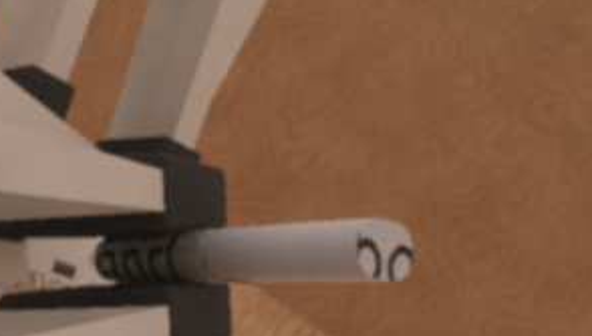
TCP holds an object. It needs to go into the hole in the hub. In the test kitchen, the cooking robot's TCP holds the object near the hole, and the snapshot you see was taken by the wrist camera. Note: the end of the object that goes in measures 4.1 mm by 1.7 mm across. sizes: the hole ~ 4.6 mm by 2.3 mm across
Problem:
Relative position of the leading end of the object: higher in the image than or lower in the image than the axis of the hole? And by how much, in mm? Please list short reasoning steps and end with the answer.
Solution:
Tip at (97, 260), hole at (64, 269)
Gap along the axis ≈ 10.7 mm
Pushed straight in, it lands at (62, 262)
Its miss has a component of 7.3 px up in the image
Scale that way ≈ 5.79 px/mm
Offset = 7.3 / 5.79 = 1.3 mm
Final answer: Higher, 1.3 mm
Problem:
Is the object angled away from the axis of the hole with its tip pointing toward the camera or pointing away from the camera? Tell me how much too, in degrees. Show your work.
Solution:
If it were straight, the object would be seen about 34° from end-on
It's seen about 34° from end-on
Its tail end leans 34 - 34 = 0°
Final answer: 0 degrees
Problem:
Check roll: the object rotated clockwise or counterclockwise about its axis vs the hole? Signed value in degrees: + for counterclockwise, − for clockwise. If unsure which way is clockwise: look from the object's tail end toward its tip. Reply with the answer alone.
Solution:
13
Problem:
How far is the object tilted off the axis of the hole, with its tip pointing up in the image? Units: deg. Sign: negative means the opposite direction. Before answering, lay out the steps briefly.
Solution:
Tip at (97, 260)
50 mm back along its center line: (321, 252)
If it were straight, that would be at (321, 251)
The difference has a component of 1.0 px down in the image
At about 7.98 px/mm, that's 1.0 / 7.98 = 0.1 mm
Its tail end leans asin(0.1 / 50) = 0° that way
Final answer: 0
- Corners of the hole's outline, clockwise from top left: (55, 258), (77, 267), (73, 280), (51, 271)
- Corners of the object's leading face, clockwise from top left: (87, 254), (108, 256), (107, 267), (86, 264)
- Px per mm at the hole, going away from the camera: 4.9
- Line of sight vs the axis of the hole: 32 degrees
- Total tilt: 0 degrees
